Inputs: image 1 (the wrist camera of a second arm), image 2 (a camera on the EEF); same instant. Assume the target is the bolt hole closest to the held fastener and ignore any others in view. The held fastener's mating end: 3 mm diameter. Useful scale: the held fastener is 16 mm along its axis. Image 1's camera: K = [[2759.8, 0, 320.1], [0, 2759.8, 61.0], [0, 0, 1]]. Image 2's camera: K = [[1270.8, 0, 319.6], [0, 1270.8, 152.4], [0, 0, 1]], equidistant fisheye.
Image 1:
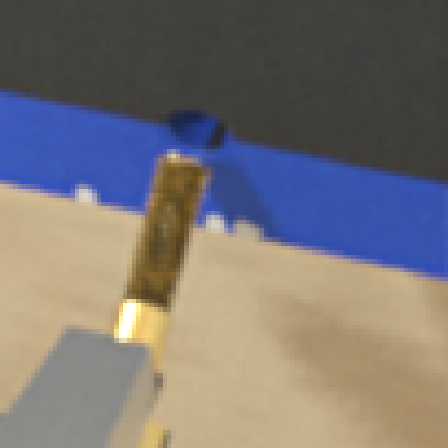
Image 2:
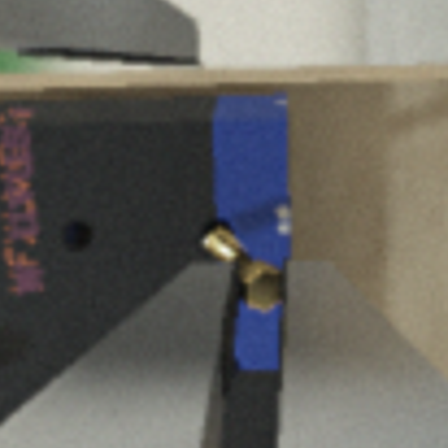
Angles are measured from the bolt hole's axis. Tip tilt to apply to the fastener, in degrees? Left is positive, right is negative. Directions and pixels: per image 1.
-7°
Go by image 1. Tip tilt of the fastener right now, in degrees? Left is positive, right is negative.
+7°
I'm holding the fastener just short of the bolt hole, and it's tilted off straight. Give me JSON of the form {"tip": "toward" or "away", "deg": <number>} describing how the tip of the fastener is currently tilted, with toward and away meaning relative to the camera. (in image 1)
{"tip": "toward", "deg": 21}
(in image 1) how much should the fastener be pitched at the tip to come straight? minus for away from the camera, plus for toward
-21°
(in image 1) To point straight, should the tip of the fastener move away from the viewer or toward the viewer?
away
